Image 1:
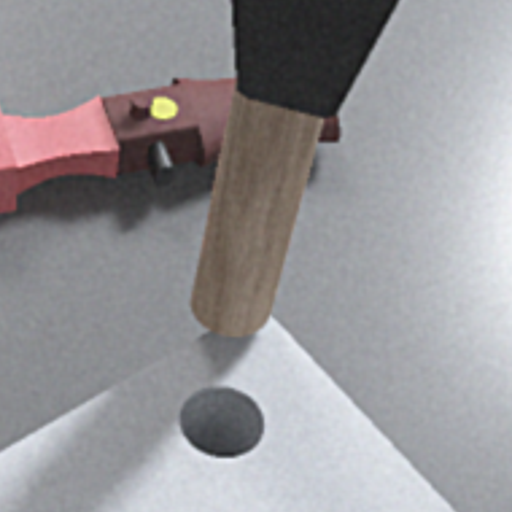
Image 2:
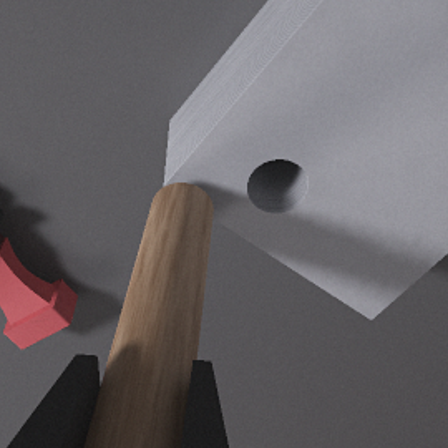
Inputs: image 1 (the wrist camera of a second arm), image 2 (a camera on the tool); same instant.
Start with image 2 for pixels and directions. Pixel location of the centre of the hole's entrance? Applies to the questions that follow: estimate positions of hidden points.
[277, 187]

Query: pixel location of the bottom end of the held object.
[183, 204]

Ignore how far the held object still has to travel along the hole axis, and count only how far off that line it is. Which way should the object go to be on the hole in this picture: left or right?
right

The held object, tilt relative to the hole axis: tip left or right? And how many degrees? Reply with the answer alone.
Right, 5 degrees

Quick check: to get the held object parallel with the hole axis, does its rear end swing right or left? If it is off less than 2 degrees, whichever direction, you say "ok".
Right

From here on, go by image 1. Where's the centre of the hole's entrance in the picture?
[222, 421]

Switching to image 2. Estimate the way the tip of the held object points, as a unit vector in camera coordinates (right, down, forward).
[-0.01, -0.52, 0.86]

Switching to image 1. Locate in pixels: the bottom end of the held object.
[228, 312]

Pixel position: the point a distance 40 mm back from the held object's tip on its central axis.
[267, 151]

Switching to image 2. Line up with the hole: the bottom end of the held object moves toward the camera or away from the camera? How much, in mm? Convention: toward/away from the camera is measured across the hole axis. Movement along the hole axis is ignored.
Toward, 2.1 mm

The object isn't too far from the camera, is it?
Yes, it is.

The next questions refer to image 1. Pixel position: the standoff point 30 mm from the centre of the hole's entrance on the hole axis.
[248, 321]

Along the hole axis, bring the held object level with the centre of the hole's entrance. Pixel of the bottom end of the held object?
[228, 315]

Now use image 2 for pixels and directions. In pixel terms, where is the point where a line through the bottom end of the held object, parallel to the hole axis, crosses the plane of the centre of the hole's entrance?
[183, 203]

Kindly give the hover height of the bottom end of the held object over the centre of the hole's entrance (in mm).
0.8 mm
